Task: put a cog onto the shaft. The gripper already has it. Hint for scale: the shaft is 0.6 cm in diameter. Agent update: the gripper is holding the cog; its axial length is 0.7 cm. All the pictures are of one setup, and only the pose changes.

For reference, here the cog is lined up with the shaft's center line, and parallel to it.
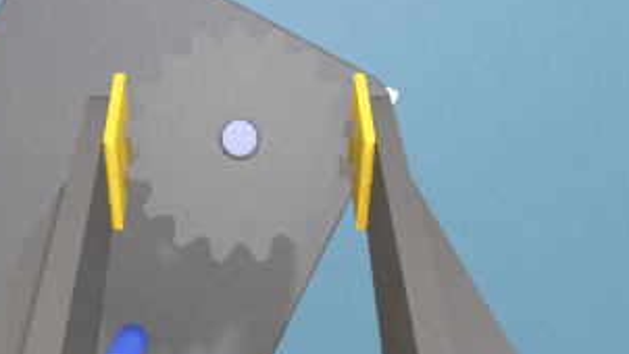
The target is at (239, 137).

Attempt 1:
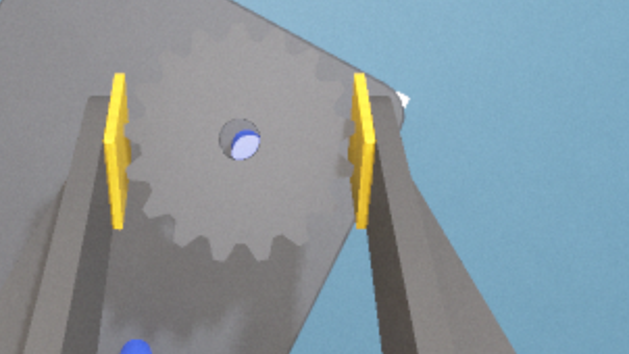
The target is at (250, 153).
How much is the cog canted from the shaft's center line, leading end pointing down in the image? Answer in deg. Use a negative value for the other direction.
2
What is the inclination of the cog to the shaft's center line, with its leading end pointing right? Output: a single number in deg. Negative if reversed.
1
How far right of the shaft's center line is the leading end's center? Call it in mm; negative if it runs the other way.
-2

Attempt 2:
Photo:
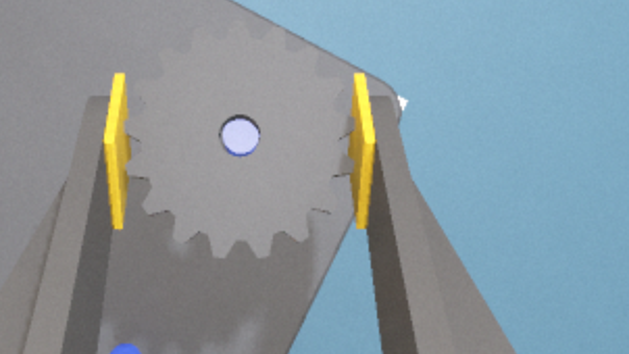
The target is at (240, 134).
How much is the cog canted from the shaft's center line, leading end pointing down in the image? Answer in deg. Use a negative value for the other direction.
2
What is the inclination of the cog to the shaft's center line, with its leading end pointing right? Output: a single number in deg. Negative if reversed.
0
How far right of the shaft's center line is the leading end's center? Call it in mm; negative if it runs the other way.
0

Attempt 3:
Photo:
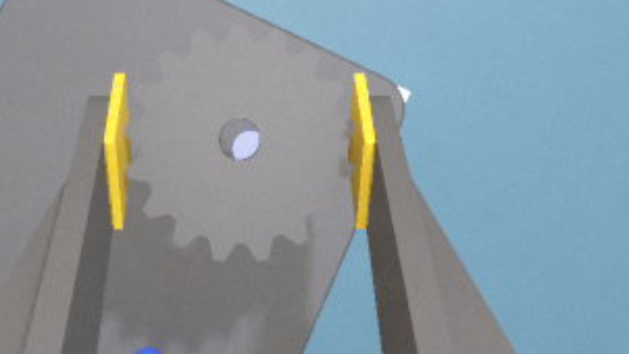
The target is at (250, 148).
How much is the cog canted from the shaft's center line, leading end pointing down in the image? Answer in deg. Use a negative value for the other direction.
0
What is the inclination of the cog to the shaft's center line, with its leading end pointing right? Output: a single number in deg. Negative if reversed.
0
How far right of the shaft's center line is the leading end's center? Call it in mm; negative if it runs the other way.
-2

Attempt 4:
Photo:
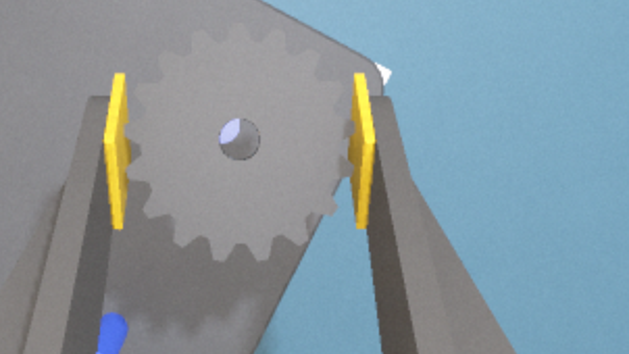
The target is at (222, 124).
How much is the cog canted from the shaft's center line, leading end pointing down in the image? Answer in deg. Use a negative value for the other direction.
3
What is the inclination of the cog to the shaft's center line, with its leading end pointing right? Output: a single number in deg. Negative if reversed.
0
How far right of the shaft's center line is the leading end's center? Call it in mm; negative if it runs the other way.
3

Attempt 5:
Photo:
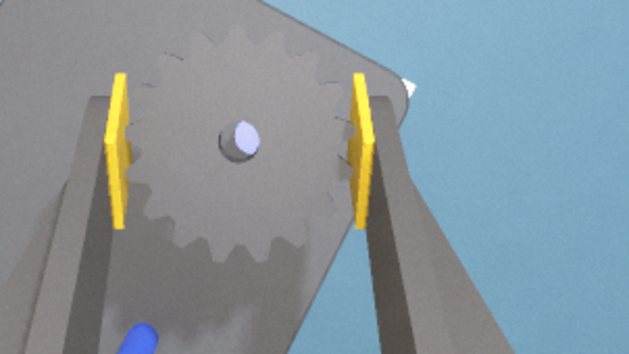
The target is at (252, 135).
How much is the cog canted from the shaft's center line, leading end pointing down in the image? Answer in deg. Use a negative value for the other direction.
-2
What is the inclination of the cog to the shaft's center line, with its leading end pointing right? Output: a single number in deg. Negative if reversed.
1
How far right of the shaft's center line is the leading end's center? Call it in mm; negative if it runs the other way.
-2

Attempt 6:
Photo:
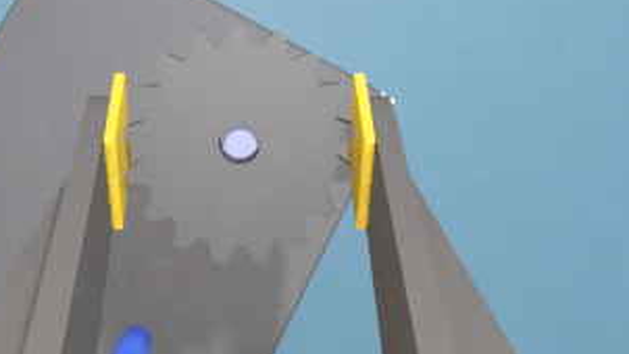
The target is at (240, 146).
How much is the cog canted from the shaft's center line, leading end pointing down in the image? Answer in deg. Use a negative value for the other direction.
-6
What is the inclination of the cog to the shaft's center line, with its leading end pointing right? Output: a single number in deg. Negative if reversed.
1
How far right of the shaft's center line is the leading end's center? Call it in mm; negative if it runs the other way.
0

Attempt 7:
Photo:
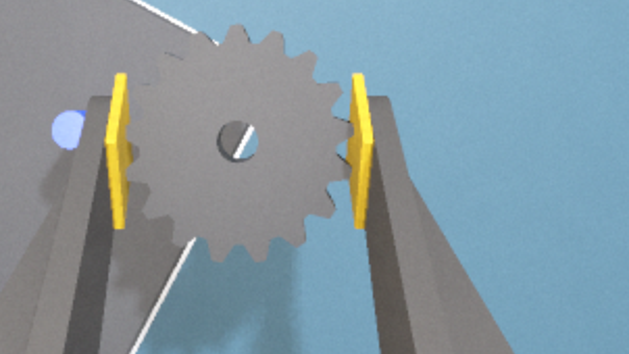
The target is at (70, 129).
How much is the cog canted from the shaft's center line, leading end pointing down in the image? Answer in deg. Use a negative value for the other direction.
-1
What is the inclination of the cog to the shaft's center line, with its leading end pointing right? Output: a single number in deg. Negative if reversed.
2
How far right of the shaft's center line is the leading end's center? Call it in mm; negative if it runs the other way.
28
